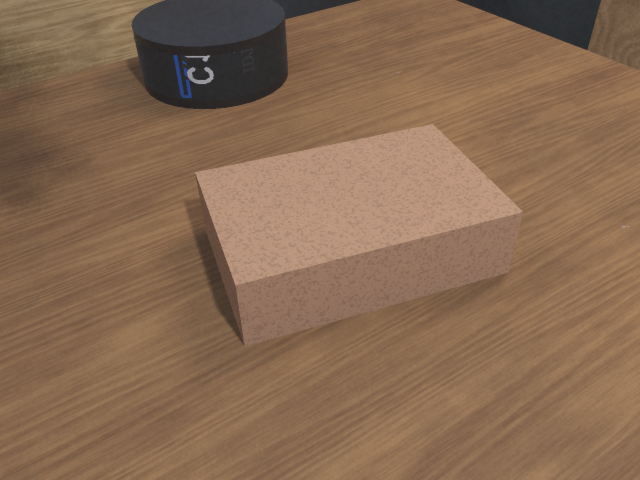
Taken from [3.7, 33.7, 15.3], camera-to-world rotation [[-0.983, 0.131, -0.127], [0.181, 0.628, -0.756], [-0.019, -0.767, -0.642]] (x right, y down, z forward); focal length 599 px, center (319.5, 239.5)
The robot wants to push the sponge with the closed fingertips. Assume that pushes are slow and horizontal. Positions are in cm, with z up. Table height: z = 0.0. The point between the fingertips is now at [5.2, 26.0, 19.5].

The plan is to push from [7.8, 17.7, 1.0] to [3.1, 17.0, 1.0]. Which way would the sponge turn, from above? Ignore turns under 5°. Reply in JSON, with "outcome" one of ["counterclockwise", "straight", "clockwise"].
{"outcome": "straight"}
